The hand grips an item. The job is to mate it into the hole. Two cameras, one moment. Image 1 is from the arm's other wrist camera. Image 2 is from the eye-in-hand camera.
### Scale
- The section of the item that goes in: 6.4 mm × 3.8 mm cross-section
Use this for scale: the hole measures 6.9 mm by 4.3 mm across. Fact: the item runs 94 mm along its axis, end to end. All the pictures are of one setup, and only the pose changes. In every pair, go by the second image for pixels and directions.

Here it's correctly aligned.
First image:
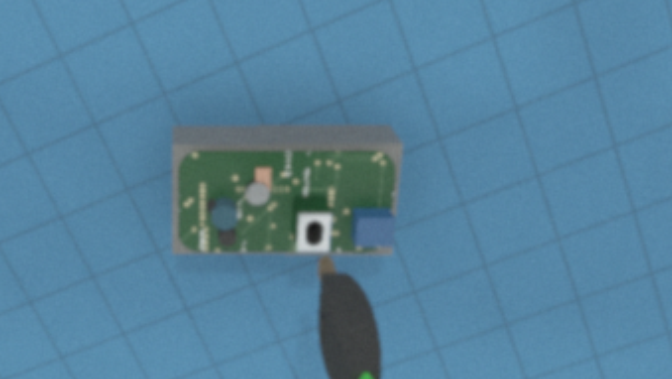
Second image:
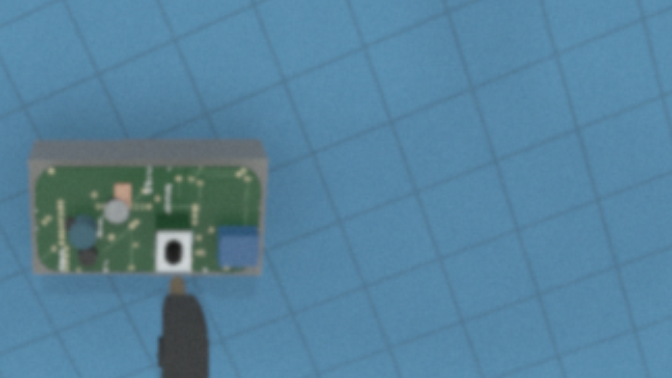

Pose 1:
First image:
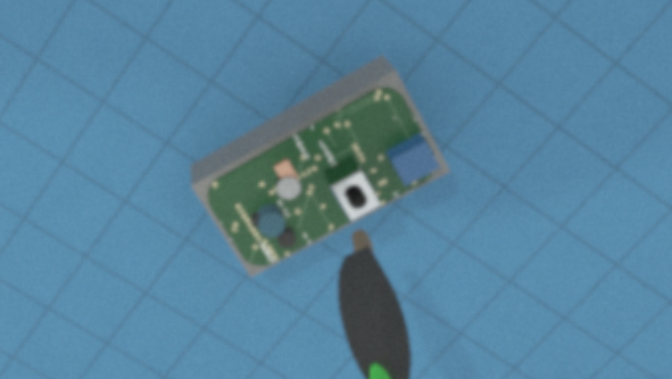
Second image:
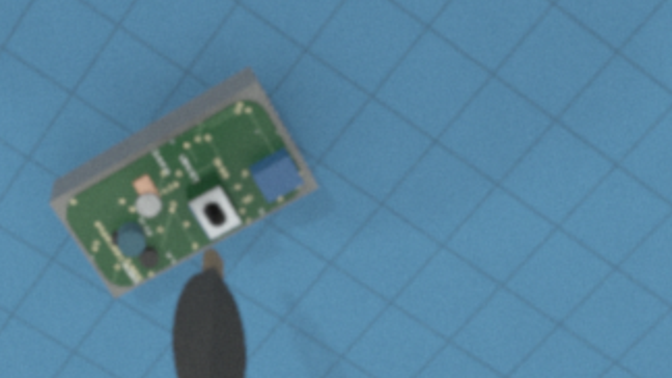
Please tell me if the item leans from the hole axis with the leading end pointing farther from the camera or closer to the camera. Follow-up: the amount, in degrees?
4° closer
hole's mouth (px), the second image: (214, 214)
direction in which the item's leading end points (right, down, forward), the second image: [0.14, -0.47, 0.87]
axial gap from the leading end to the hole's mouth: 2.1 cm

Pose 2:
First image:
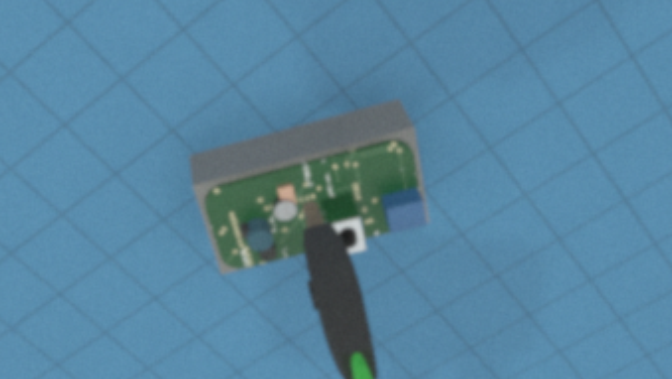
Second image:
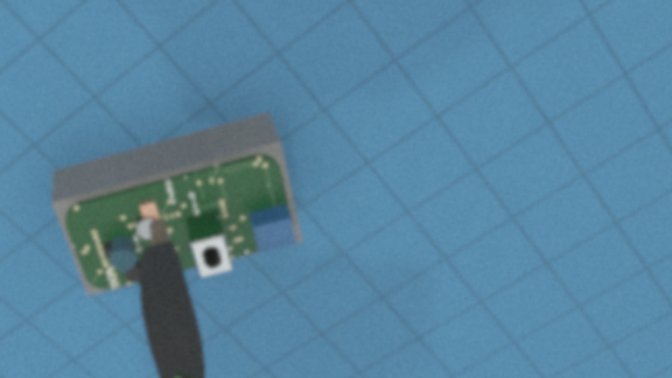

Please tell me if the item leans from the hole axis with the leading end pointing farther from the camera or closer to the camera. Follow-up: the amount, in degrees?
0°
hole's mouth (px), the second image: (211, 257)
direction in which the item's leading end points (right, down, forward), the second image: [-0.01, -0.56, 0.83]
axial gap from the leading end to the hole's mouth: 2.4 cm

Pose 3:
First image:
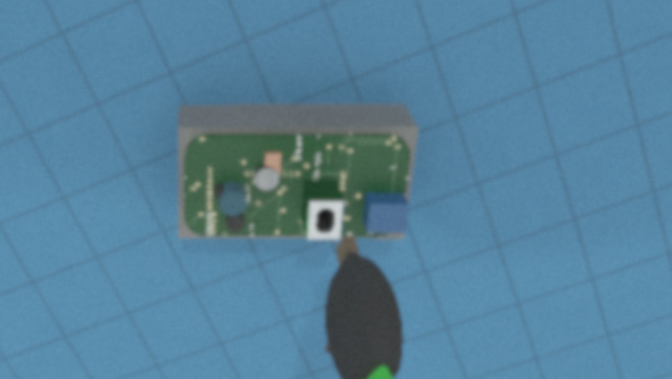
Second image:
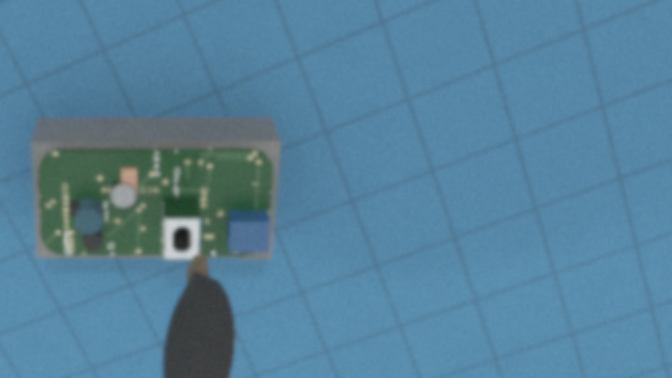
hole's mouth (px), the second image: (182, 239)
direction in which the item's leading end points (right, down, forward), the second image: [0.10, -0.45, 0.89]
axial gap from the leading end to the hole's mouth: 1.5 cm
